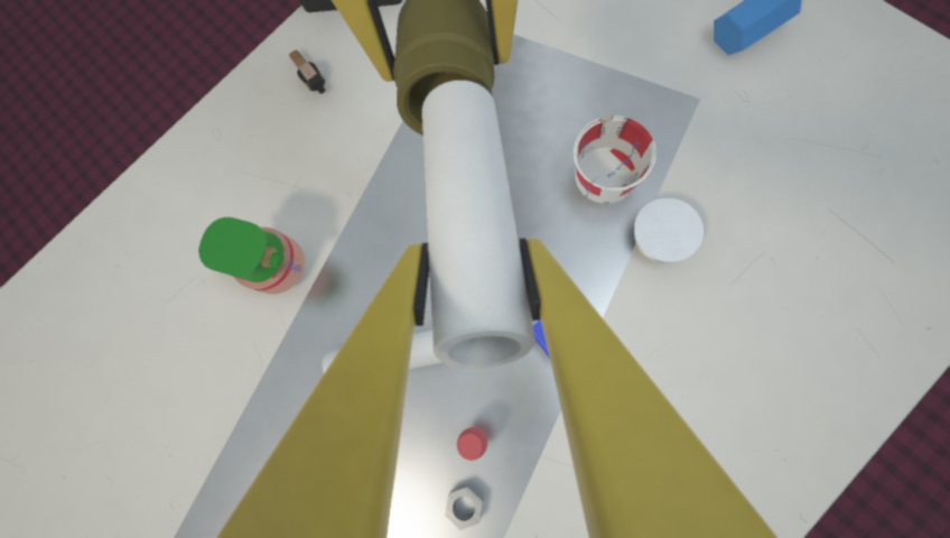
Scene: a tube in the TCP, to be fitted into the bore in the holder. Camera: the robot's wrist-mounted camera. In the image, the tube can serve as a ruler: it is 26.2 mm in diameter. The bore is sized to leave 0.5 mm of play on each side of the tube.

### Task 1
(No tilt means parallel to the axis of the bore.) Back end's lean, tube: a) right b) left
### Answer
a

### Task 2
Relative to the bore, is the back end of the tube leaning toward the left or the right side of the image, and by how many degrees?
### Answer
Toward the right side, 3 degrees

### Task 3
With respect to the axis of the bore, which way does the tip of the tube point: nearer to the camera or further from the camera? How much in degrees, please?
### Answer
further, 3 deg

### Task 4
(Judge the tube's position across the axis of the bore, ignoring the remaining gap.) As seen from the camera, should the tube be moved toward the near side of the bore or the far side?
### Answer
far
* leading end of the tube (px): (458, 112)
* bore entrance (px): (444, 106)
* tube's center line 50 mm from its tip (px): (470, 222)
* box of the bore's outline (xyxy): [408, 74, 481, 133]
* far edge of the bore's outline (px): (445, 133)
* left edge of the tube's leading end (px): (422, 113)
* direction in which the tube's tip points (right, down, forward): [-0.09, -0.84, 0.53]
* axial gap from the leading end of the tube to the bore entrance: 5.7 mm
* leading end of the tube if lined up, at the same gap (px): (445, 117)
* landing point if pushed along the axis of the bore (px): (458, 101)
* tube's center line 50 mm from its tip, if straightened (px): (462, 227)
